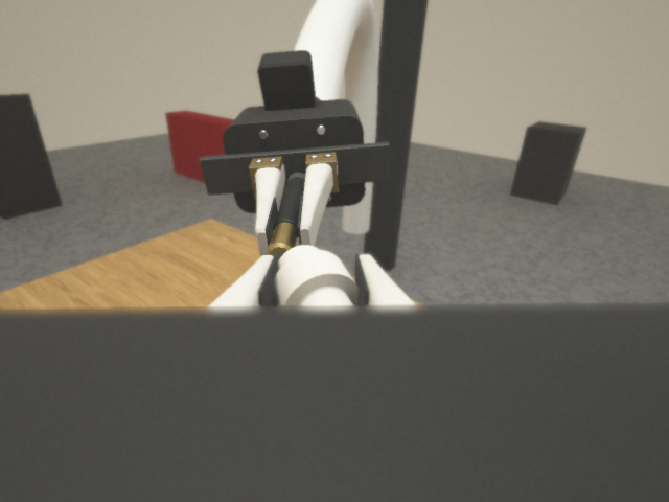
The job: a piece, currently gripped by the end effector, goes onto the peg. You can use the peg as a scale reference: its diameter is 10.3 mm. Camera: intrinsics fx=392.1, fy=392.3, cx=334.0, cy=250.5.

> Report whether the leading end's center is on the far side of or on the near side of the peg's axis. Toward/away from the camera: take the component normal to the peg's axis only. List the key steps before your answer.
Leading end at (300, 266), peg at (279, 255)
Gap along the axis ≈ 20.1 mm
Pushed straight on, it lands at (305, 237)
Its miss has a component of 22.8 px to the near side
Scale that way ≈ 2.23 px/mm
Offset = 22.8 / 2.23 = 10.2 mm
So: near side
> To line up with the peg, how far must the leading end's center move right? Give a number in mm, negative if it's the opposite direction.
-8.1
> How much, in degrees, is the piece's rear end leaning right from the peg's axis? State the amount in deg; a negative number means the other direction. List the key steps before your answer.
Leading end at (300, 266)
20 mm back along its center line: (319, 303)
If it were straight, that would be at (294, 303)
The difference has a component of 24.9 px right
At about 3.39 px/mm, that's 24.9 / 3.39 = 7.3 mm
Its rear end leans asin(7.3 / 20) = 21° that way, so its leading end points left
So: 21
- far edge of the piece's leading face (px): (296, 286)
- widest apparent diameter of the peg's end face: 20 px
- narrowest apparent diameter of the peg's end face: 17 px
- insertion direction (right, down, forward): [0.01, -0.51, 0.86]
